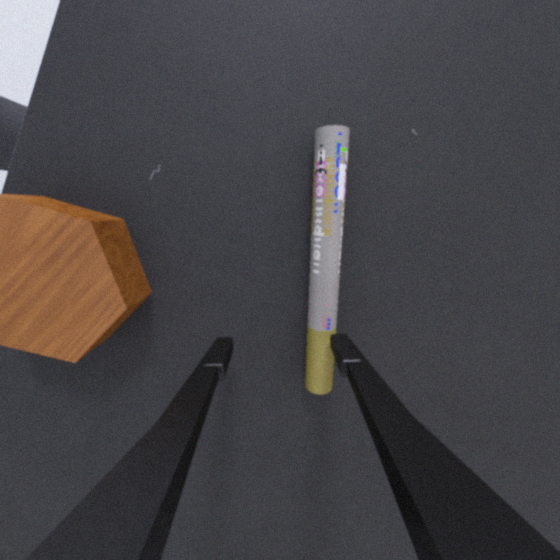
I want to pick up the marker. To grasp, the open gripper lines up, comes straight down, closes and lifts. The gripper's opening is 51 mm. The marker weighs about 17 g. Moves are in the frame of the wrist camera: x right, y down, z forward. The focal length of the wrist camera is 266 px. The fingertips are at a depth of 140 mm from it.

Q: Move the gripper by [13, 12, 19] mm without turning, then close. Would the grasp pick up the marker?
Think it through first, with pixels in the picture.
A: Open fingertips: [260, 355] and [344, 352]
Their height above the table: 5 mm
Way in: clear.
The fingers overlap it by 11 mm from their tips.
Width at the pads: 16 mm
Once gripped, the pads press on it about 5° from head-on.
Weight: about 17 g
Center of mass: [324, 274], 50 mm horizontally from the middle of where it's gripped
The pads can hold that.
Answer: Yes.
